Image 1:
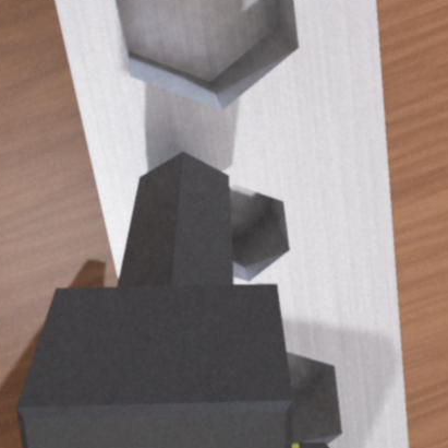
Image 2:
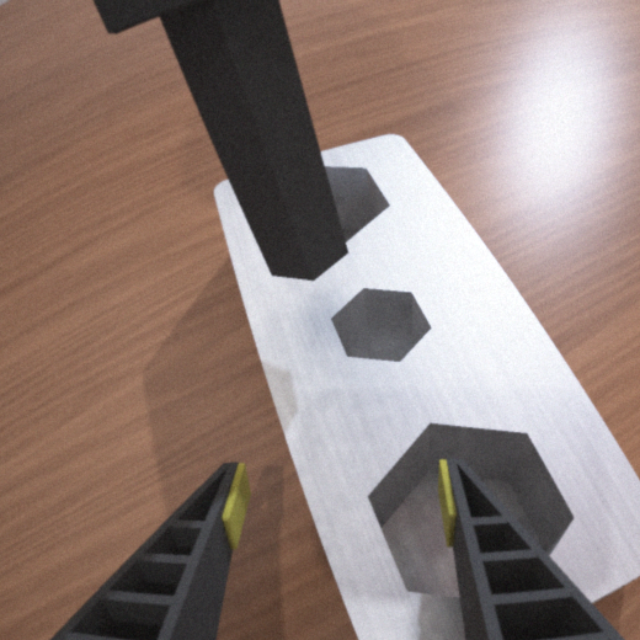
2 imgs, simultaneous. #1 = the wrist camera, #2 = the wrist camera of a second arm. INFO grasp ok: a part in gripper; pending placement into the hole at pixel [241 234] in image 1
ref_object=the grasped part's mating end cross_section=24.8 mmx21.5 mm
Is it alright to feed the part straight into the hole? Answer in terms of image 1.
No. Tilt the part's tail end 6 degrees right, pivoting on its tip. Twist it 7 degrees counterclockwise, as seen from its tail end. Shift the part 11.5 mm right and 20.2 mm to the far side. Then push it straight in.
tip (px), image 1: [185, 200]
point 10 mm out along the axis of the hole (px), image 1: [246, 248]
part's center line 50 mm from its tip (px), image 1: [178, 295]
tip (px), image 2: [306, 248]
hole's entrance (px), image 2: [380, 323]
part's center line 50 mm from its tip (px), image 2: [252, 94]
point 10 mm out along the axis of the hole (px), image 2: [378, 299]
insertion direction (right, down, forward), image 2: [0.03, 0.54, 0.84]
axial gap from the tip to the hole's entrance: 17.9 mm
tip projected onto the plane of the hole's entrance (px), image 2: [315, 291]
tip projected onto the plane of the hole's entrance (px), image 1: [180, 176]

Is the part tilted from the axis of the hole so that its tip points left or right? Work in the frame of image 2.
right
